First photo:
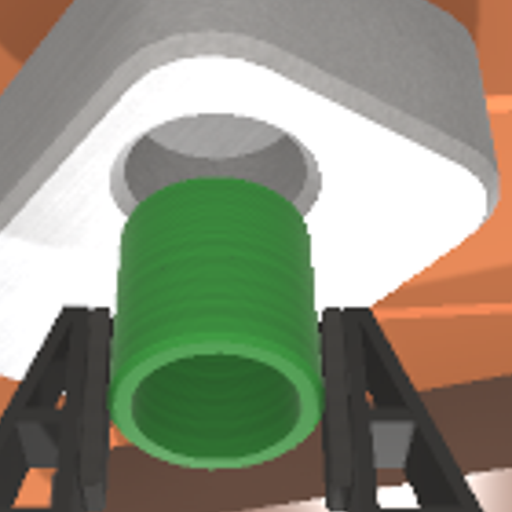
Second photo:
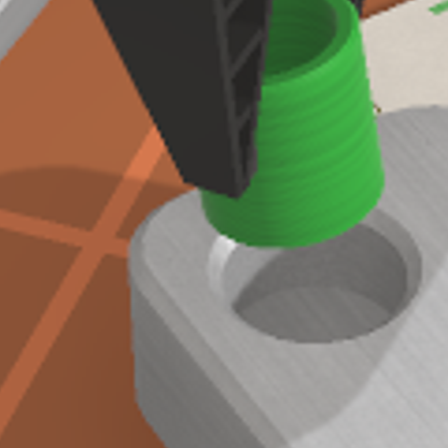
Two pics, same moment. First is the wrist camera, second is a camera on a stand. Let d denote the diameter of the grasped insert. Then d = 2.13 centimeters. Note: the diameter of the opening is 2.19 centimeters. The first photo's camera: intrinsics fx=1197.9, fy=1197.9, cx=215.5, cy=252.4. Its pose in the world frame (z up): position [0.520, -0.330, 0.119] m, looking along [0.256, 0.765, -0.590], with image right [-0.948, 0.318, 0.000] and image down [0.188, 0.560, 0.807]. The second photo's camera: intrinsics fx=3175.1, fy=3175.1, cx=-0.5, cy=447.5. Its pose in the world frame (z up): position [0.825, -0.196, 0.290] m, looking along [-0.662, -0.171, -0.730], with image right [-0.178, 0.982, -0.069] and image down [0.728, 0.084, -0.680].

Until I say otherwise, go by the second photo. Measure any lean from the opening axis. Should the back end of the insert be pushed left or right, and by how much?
Right, 8°
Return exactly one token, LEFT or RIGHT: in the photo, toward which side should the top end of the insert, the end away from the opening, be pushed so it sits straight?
RIGHT
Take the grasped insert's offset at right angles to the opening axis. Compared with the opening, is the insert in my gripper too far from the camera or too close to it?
It's too far from the camera.
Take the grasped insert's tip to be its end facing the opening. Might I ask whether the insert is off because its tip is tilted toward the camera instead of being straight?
Yes
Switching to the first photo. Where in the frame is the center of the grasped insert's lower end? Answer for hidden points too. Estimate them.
x=215, y=248
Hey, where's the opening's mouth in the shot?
x=215, y=185
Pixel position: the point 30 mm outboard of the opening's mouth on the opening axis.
x=215, y=409
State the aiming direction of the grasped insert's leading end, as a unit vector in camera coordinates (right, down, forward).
[0.00, -0.70, 0.71]
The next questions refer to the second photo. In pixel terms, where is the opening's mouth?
x=314, y=267
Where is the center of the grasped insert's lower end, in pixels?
x=292, y=189
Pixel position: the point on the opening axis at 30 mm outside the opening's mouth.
x=315, y=72
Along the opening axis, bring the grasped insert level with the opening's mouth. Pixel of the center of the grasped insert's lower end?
x=293, y=260
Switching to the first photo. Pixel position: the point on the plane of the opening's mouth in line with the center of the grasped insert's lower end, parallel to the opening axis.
x=215, y=170
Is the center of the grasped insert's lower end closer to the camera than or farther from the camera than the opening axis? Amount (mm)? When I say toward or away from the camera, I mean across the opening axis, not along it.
Closer, 2.8 mm
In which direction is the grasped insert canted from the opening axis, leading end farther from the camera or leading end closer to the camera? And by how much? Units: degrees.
Farther, 9°
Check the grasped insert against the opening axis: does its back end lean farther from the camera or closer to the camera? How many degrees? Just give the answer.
Closer, 9°
